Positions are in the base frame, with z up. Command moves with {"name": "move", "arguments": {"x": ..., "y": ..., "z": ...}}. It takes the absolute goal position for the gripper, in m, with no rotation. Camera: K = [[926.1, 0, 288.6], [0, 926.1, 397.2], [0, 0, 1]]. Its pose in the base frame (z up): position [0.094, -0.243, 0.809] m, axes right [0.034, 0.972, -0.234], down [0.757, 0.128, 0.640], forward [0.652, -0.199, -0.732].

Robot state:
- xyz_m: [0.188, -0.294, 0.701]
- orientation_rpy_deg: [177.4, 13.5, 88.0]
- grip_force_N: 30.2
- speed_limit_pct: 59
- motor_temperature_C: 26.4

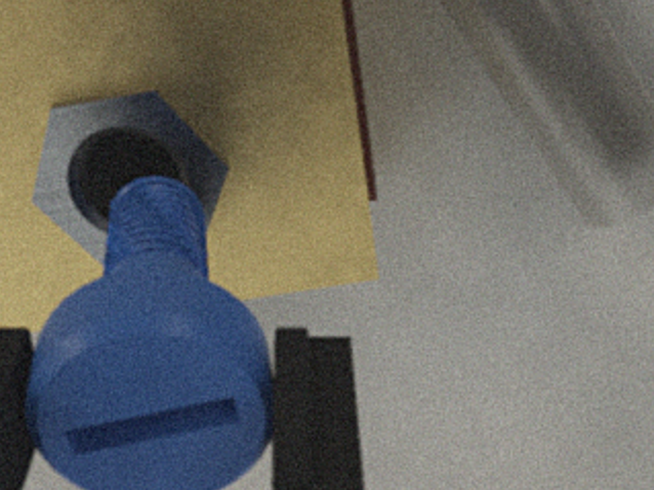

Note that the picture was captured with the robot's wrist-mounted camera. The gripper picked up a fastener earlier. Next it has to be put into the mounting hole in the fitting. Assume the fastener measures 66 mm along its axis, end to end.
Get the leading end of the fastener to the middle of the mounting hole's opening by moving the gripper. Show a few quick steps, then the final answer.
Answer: Now at [0.188, -0.294, 0.701]
Move by [-0.007, -0.005, 0.000]
x: 0.188 - 0.007 = 0.181
y: -0.294 - 0.005 = -0.299
z: 0.701 + 0.000 = 0.701
Final answer: {"name": "move", "arguments": {"x": 0.181, "y": -0.299, "z": 0.701}}

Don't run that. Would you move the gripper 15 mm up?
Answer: {"name": "move", "arguments": {"x": 0.188, "y": -0.294, "z": 0.716}}
